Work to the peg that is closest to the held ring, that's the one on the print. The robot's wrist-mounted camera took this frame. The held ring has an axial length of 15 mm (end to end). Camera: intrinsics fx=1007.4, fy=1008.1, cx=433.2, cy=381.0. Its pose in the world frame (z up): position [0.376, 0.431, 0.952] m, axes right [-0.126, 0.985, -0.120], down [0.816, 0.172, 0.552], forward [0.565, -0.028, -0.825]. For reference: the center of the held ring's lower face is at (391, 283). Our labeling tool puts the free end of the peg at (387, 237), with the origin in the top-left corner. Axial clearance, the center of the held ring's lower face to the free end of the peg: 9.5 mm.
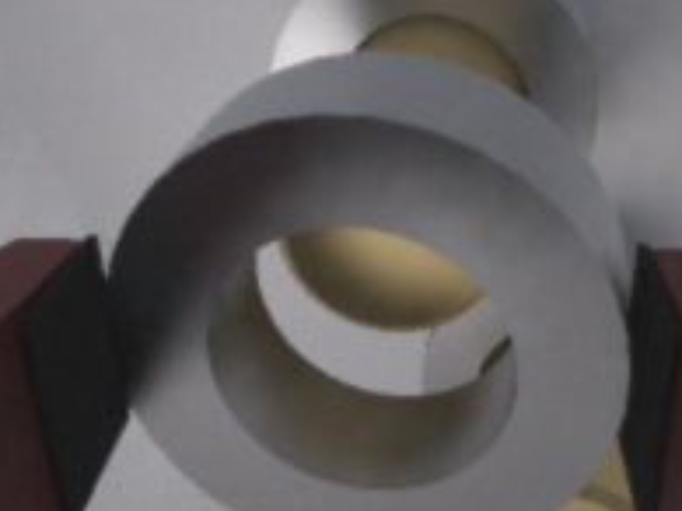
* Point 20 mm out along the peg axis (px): (350, 338)
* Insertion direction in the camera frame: [0.12, -0.55, 0.82]

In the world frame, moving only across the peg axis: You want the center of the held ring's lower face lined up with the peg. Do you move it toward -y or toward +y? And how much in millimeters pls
-y, 2 mm
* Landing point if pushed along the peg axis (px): (406, 239)

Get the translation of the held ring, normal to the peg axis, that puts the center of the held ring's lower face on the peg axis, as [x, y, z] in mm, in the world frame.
[0.2, -2.0, 0.0]

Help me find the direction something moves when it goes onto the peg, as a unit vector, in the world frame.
[0.00, 0.00, -1.00]

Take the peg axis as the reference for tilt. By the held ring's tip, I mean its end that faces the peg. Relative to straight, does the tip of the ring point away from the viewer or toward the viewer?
toward

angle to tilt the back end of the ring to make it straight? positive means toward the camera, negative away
+2°
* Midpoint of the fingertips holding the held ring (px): (369, 334)
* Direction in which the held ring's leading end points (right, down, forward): [0.14, -0.57, 0.81]
